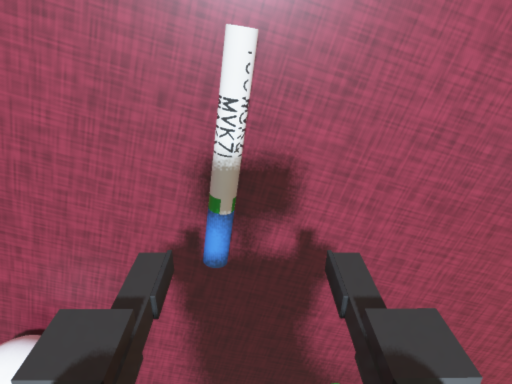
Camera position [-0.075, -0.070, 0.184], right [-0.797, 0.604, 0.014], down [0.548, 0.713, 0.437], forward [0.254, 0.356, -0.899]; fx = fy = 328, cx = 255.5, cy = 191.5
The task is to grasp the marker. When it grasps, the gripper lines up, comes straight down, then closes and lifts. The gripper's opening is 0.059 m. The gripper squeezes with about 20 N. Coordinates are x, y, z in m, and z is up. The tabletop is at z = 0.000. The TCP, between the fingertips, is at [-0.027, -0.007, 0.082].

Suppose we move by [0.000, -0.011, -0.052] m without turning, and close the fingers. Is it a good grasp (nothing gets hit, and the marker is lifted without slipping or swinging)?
No.
